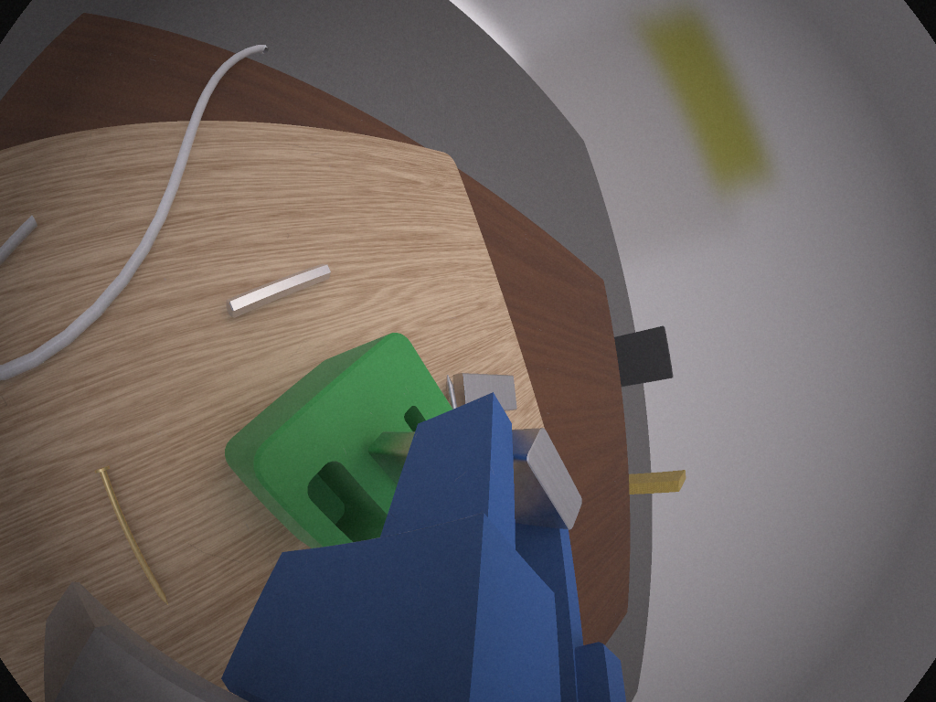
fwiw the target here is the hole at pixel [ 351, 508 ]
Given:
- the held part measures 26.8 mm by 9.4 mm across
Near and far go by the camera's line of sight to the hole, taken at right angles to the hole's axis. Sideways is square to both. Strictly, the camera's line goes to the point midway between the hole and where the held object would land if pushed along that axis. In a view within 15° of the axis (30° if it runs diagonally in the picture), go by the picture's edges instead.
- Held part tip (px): (399,469)
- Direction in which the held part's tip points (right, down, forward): [-0.73, 0.18, 0.66]
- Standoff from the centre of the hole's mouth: 6.3 mm
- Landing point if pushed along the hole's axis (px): (388,468)
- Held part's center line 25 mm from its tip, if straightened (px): (454,473)
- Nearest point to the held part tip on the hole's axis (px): (361,512)
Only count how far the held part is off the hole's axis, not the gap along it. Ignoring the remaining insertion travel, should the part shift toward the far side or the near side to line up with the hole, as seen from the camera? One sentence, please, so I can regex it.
It should shift toward the near side.
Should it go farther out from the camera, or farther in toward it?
Farther in toward the camera, 11.5 mm.
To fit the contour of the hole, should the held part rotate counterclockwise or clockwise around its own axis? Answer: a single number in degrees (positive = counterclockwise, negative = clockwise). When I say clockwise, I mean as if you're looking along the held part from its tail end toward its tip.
-1
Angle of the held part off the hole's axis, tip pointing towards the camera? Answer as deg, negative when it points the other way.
-1
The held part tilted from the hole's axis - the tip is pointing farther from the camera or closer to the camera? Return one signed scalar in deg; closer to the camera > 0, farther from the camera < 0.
-1
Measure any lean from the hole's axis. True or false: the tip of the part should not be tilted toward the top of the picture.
True
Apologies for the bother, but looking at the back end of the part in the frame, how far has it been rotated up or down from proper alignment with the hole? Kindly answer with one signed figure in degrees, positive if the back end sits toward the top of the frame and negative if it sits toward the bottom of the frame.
-2°
